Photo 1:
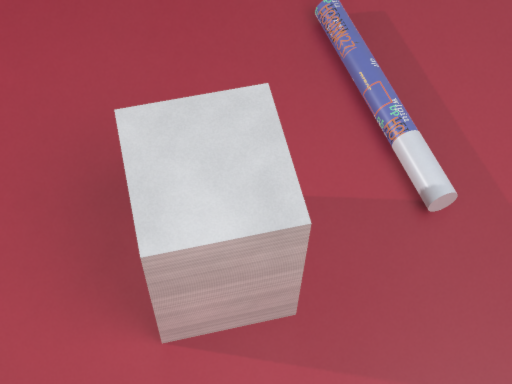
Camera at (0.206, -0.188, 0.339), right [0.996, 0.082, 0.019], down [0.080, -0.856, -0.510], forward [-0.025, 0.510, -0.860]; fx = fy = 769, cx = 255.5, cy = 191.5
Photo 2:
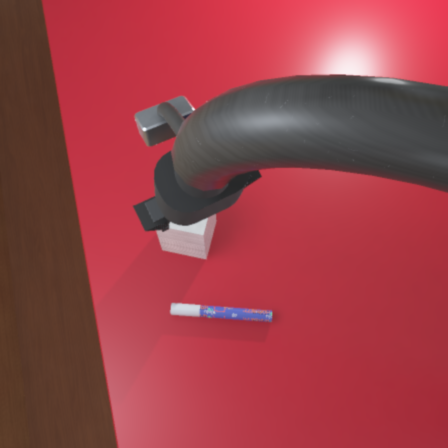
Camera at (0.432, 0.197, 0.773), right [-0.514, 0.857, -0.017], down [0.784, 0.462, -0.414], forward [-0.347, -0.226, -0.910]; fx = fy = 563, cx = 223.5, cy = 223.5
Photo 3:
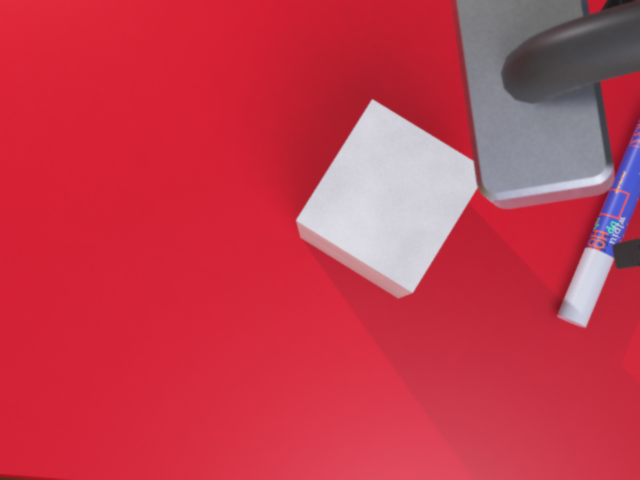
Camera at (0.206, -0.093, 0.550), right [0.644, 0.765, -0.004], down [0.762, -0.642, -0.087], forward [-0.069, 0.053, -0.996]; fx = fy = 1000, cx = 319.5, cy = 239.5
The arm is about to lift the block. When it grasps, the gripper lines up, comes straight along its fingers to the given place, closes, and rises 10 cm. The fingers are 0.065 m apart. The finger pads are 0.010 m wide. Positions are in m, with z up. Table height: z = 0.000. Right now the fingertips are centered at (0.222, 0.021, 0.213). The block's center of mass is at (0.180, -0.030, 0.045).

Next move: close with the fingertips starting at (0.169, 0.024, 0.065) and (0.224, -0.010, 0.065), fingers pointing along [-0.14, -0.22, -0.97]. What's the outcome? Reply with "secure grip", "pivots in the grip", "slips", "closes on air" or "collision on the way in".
slips
